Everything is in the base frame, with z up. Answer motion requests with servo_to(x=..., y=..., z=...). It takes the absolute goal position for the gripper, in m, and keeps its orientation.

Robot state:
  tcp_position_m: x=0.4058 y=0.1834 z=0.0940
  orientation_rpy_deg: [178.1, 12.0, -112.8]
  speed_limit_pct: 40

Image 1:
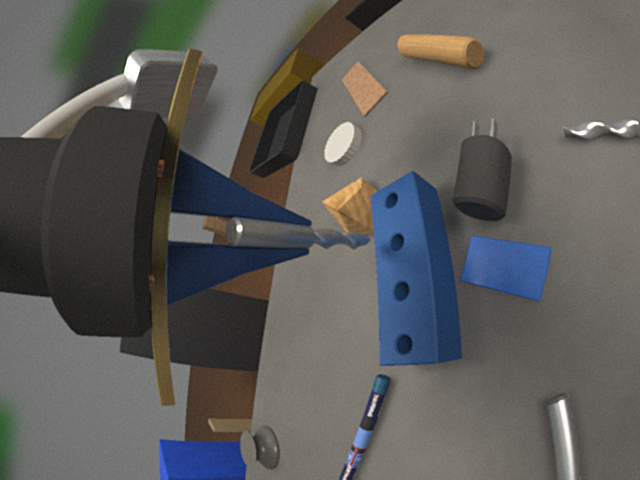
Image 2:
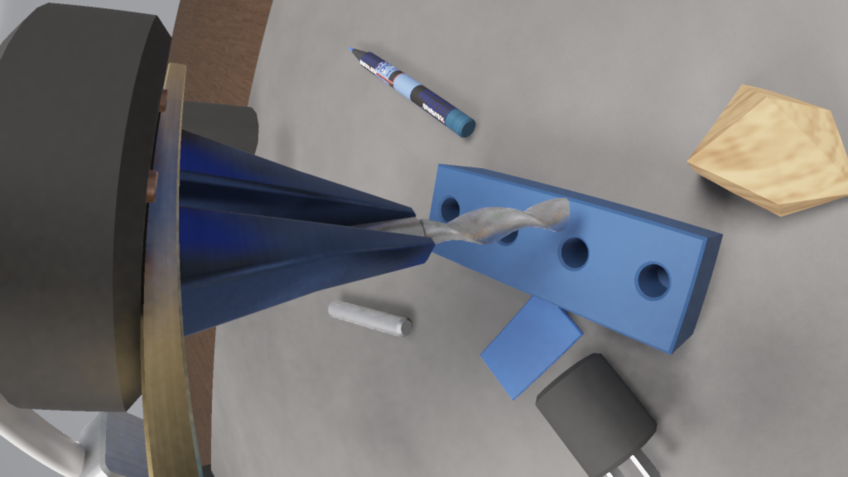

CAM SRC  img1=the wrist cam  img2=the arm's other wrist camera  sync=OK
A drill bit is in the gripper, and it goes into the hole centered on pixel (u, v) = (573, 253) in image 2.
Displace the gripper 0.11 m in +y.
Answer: servo_to(x=0.4058, y=0.2934, z=0.0940)
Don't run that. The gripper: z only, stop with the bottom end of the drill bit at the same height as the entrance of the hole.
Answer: servo_to(x=0.4058, y=0.1834, z=0.0799)
